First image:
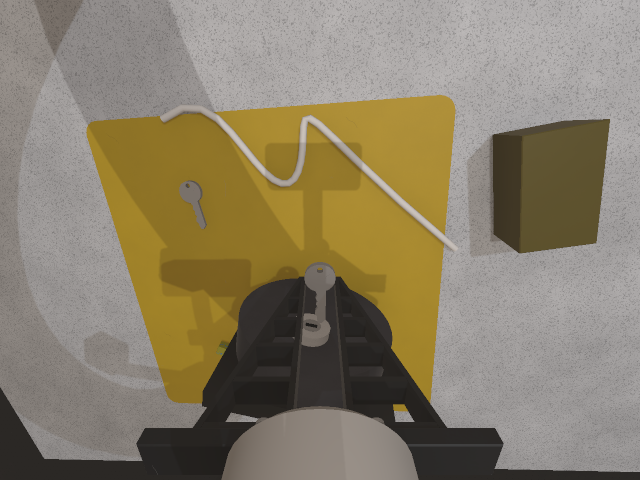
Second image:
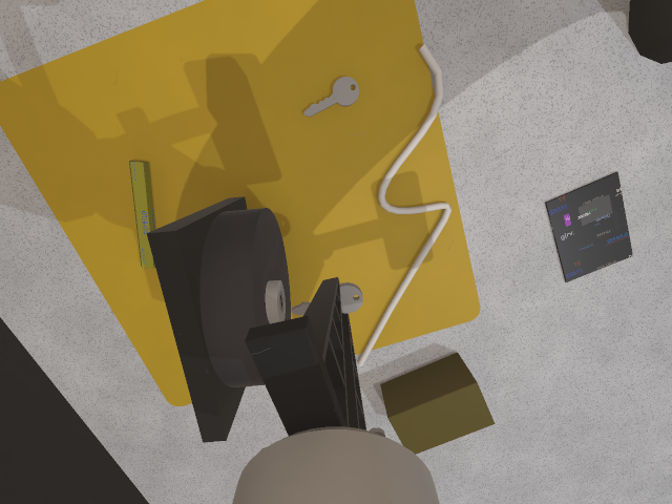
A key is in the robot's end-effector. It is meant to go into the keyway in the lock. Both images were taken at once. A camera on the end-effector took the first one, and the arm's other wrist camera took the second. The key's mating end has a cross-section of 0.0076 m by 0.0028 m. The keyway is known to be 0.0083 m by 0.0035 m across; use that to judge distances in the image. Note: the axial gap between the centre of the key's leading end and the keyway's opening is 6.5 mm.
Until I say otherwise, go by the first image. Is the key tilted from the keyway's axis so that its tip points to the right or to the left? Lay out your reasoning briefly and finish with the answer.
Tip at [319, 321]
30 mm back along its center line: [319, 283]
If it were straight, that would be at [328, 283]
The difference has a component of 7.8 px to the left
At about 1.56 px/mm, that's 7.8 / 1.56 = 5.0 mm
Its back end leans asin(5.0 / 30) = 10° that way, so its tip points to the right
So: Right

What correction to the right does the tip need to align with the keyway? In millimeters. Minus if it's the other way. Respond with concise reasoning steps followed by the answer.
Tip at [319, 321], keyway at [311, 325]
Gap along the axis ≈ 6.5 mm
Pushed straight in, it lands at [318, 329]
Its miss has a component of 7.6 px to the right
Scale that way ≈ 1.45 px/mm
Offset = 7.6 / 1.45 = 5.2 mm
So: -5.2

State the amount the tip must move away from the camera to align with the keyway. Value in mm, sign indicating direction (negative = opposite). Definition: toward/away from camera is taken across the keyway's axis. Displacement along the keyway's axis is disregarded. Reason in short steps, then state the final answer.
The first image: tip at [319, 321], keyway at [311, 325]
The second image: tip at [292, 310], keyway at [281, 301]
Let g be the gap along the axis, d the offset away from the first image's camera, and s the offset to the right in the first image
s ≈ 5.3 mm
In the first image it looks 3.5 mm out along the axis: 0.8 g + 0.6 d - 0.01 s = 3.5
In the second image it looks 6.3 mm out along the axis: 0.98 g + 0.17 d + 0.08 s = 6.3
Solving: g = 6.5 mm, d = -2.7 mm
So: 2.7
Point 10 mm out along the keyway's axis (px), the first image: [313, 313]
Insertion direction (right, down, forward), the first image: [-0.17, 0.92, 0.36]
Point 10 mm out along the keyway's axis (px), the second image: [297, 300]
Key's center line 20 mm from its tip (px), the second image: [323, 303]
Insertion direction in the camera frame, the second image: [-1.00, 0.09, 0.01]
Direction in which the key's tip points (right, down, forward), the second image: [-0.97, 0.23, 0.10]
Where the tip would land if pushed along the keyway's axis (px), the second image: [281, 311]

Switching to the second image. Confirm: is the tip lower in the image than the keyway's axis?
Yes

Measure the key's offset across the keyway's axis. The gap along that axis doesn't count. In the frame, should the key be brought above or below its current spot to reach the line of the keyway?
Above

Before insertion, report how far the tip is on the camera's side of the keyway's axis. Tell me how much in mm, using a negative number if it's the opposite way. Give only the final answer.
0.3
